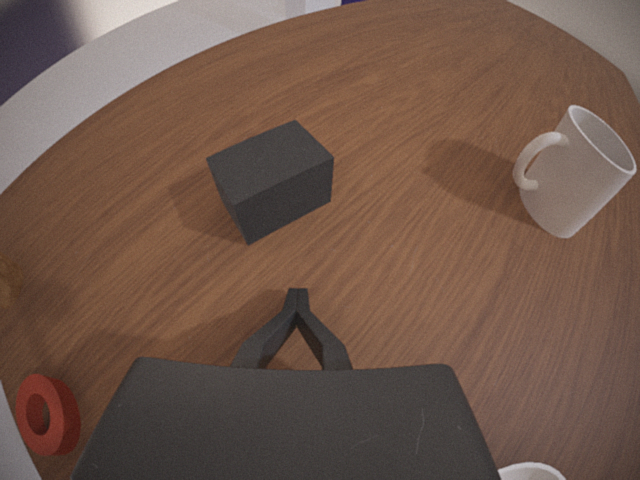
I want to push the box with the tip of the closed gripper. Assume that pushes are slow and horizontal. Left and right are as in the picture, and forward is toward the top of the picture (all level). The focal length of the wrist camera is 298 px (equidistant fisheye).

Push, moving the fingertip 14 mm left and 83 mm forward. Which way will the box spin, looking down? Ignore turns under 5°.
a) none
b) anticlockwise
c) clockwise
b
